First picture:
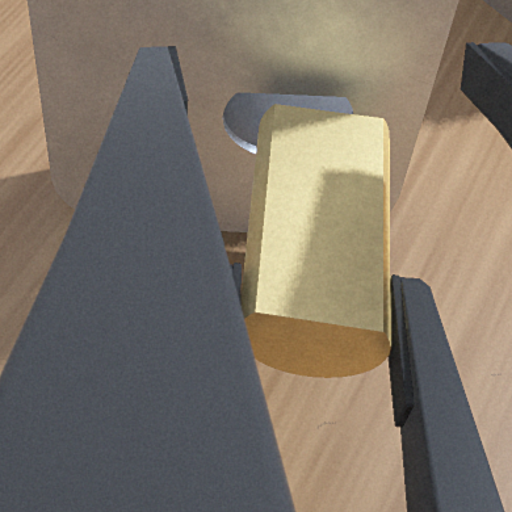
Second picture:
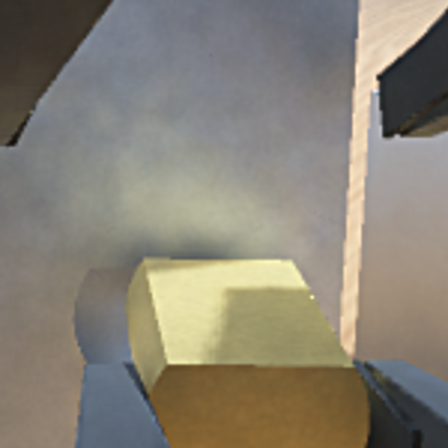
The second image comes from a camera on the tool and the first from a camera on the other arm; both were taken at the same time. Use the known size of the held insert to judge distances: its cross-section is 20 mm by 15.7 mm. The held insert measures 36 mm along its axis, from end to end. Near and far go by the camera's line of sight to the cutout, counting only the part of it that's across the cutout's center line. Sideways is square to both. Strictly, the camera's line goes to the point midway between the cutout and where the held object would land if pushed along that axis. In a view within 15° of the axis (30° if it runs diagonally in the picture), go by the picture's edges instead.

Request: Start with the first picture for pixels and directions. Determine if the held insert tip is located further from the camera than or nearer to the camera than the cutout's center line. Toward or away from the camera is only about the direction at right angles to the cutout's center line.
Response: Nearer
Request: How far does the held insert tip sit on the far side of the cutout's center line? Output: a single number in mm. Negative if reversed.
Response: -1.3
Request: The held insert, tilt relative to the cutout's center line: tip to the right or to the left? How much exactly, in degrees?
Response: Right, 5.0°
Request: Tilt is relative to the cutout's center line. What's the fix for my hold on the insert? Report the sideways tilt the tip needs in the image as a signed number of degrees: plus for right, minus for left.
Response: -5.0°
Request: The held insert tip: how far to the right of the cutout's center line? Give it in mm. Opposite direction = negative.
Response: 5.4
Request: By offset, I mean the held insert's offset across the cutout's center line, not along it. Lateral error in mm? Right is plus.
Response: 5.4 mm
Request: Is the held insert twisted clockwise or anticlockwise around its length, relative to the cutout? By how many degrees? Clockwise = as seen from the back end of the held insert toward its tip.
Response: Clockwise, 1.9°
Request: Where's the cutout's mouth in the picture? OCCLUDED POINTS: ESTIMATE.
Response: (287, 119)
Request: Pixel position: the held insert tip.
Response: (323, 134)
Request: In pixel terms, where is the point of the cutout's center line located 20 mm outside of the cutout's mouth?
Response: (291, 224)
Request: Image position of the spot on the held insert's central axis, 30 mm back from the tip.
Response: (314, 305)
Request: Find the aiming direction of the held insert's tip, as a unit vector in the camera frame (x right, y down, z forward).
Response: [0.17, -0.73, 0.66]
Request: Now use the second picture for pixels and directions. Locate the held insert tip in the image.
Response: (214, 308)
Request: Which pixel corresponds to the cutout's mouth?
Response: (162, 315)
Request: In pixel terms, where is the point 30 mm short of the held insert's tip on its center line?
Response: (248, 403)
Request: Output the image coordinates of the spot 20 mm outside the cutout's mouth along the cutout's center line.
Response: (193, 373)
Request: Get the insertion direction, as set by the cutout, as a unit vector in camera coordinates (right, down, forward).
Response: [-0.03, -0.35, 0.94]
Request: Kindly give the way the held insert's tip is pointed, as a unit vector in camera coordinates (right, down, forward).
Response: [0.05, -0.35, 0.94]
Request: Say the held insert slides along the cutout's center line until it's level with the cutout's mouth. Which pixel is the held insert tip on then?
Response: (207, 297)
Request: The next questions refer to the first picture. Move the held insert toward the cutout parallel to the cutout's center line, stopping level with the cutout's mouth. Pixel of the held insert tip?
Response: (321, 113)
